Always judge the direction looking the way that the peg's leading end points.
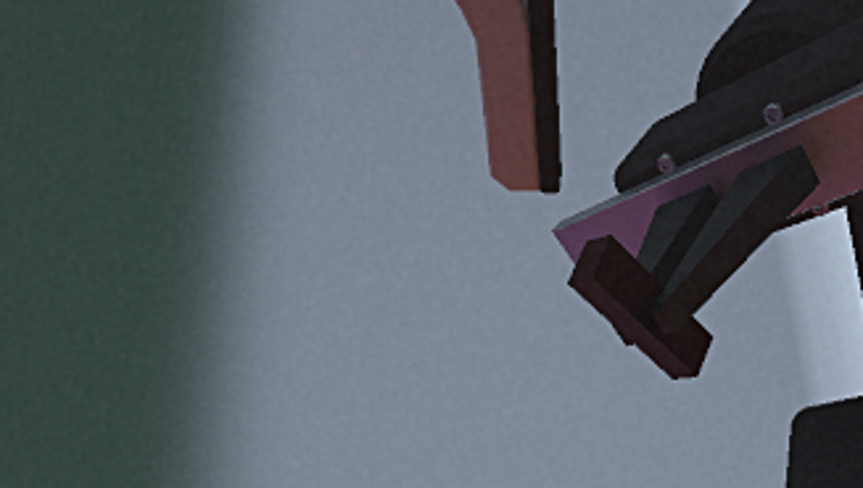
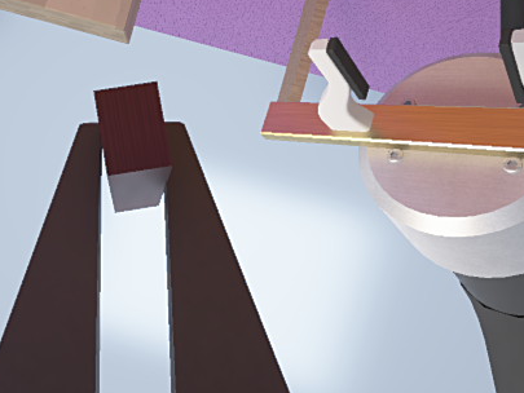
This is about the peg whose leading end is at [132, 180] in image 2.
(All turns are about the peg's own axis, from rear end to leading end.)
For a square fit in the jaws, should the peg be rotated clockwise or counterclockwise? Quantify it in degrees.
8.6° clockwise

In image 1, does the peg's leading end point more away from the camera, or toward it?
Toward

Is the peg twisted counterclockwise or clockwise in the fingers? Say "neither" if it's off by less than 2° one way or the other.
Counterclockwise
